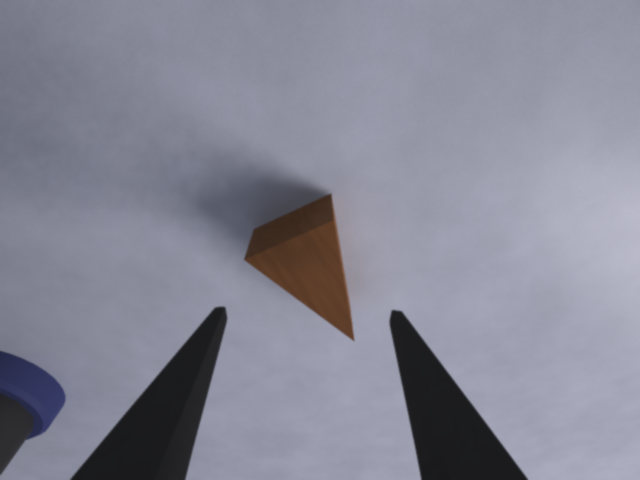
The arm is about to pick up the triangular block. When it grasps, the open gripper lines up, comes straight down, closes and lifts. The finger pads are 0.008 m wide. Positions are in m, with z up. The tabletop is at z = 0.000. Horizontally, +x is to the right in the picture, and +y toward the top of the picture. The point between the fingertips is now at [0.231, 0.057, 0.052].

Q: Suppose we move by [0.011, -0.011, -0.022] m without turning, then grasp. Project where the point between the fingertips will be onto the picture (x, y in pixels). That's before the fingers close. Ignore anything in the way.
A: [332, 297]

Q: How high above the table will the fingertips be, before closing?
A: 0.031 m

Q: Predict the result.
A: A finger catches its edge, and pushes it aside.
